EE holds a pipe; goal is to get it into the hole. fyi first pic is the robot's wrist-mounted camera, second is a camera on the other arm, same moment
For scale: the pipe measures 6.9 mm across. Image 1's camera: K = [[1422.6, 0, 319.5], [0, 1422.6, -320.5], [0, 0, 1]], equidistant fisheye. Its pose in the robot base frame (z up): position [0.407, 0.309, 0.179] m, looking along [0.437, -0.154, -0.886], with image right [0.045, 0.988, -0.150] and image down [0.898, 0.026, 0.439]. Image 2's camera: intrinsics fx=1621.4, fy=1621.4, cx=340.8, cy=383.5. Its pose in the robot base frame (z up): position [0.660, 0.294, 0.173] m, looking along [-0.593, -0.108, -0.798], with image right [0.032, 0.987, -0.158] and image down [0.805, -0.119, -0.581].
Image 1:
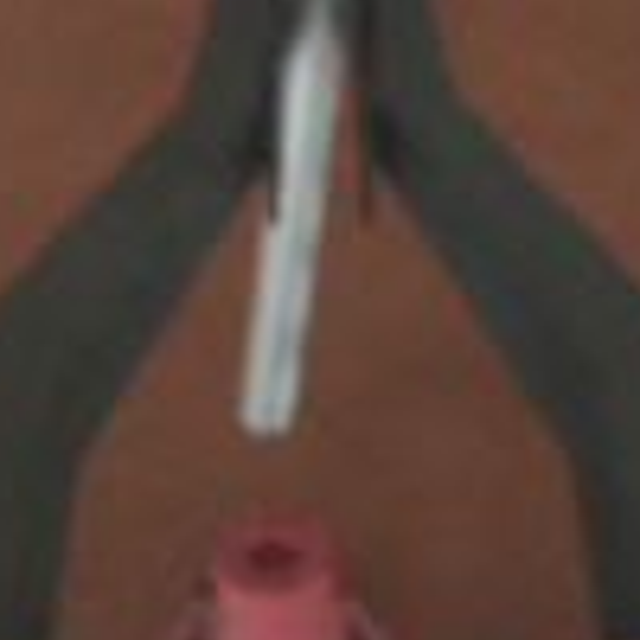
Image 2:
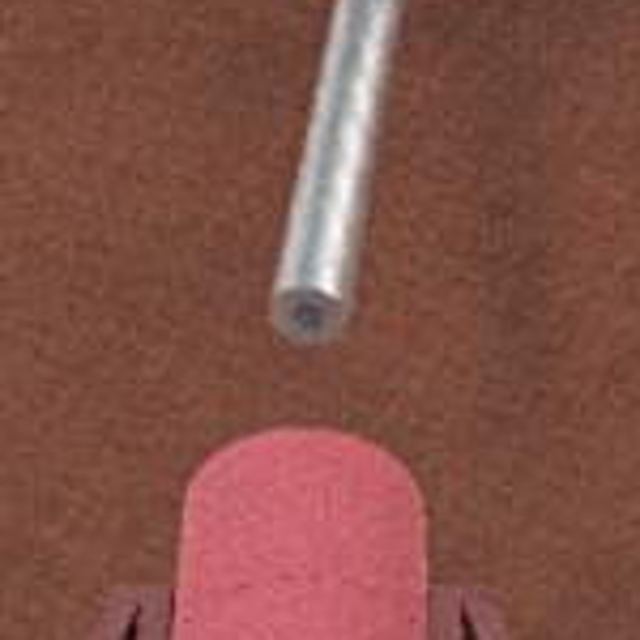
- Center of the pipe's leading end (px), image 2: (308, 316)
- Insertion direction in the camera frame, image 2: [0.00, 0.67, -0.74]
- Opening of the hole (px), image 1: (272, 552)
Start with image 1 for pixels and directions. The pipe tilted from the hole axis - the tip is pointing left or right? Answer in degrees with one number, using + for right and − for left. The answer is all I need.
-7
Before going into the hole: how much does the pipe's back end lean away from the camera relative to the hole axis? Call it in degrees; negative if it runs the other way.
-5
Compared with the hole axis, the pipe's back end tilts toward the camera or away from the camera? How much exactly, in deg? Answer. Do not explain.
Toward, 5°
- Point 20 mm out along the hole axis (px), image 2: (308, 332)
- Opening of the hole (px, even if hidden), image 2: (304, 514)
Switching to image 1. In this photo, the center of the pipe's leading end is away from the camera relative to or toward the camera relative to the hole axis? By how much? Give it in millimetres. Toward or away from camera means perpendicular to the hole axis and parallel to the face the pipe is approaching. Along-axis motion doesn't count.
Away, 3.6 mm
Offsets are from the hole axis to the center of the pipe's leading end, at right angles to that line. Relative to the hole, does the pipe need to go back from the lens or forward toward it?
Forward toward the lens, 3.6 mm.
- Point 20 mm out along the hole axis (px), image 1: (267, 463)
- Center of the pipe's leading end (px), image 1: (265, 414)
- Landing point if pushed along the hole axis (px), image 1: (271, 535)
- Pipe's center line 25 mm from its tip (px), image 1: (282, 288)
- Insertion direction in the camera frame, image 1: [0.01, 0.97, 0.25]
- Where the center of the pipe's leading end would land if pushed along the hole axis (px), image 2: (303, 547)
